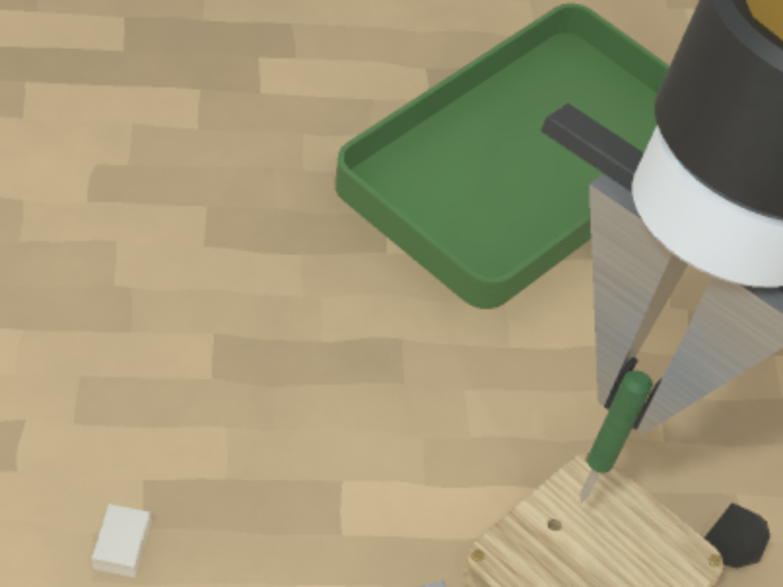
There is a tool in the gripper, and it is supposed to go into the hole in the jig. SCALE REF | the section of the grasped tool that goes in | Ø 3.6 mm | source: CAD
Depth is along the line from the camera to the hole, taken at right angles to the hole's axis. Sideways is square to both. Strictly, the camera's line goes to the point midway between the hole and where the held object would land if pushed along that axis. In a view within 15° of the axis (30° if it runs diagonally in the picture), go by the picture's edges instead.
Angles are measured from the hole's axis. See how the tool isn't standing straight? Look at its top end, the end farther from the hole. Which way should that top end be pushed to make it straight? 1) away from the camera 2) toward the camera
2
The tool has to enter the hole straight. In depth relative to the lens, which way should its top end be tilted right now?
Toward the lens
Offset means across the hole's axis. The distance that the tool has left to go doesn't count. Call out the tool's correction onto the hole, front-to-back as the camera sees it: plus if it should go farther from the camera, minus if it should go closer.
+4.2 mm
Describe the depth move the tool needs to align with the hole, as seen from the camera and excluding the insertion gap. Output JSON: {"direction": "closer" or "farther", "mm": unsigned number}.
{"direction": "farther", "mm": 4.2}
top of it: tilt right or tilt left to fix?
left
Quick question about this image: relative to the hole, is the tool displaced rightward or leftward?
It's displaced rightward.
